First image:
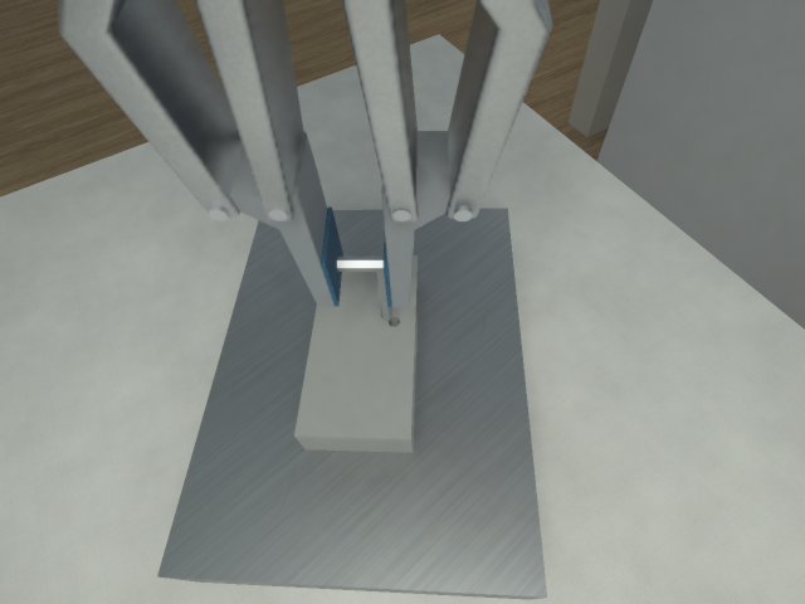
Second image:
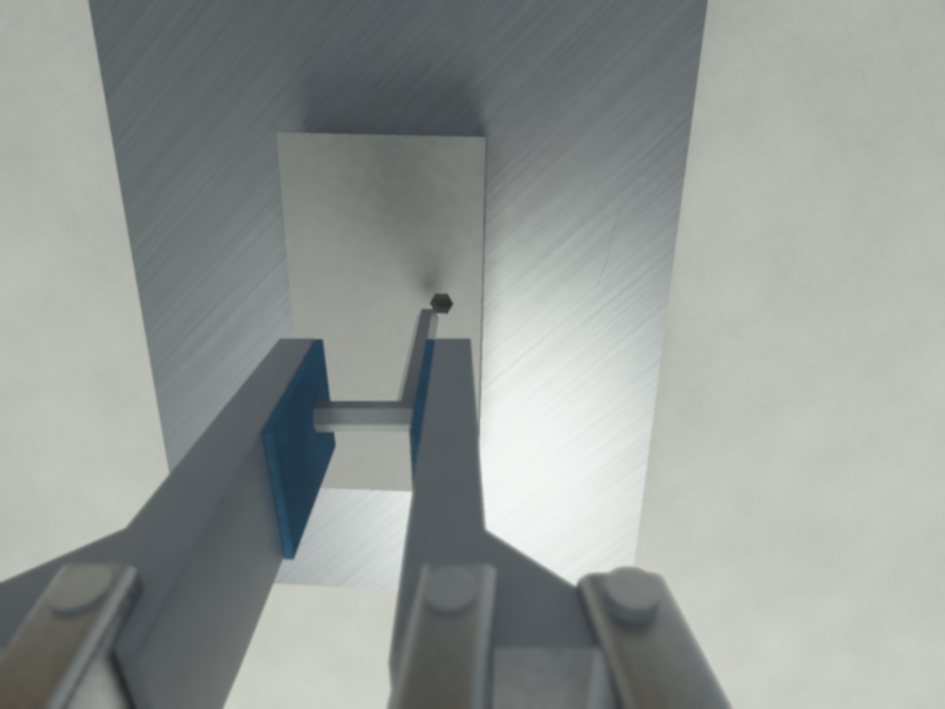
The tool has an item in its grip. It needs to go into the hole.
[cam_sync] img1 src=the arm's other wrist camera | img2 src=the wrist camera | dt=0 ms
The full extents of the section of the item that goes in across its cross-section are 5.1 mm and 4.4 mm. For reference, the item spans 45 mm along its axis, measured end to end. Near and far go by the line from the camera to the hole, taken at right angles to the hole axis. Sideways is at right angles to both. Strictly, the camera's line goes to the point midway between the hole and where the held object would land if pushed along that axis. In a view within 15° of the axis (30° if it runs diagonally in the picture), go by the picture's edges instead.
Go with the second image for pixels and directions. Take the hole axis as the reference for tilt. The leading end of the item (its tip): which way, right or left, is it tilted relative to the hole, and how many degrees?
Left, 5°

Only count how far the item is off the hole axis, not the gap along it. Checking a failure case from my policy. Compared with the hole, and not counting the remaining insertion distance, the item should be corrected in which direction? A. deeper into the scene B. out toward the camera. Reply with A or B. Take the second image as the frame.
B

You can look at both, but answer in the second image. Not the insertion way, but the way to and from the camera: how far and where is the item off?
2 mm too far from the camera

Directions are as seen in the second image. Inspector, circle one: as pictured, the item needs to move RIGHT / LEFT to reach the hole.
Right

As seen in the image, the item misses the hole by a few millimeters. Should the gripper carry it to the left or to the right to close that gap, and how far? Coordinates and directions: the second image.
To the right, 2 mm

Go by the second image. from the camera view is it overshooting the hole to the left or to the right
to the left

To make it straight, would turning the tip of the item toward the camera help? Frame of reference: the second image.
No

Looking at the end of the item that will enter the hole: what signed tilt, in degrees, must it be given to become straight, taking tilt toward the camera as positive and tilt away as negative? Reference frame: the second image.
-5°

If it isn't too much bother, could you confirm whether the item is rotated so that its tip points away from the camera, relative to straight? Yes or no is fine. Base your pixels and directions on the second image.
No
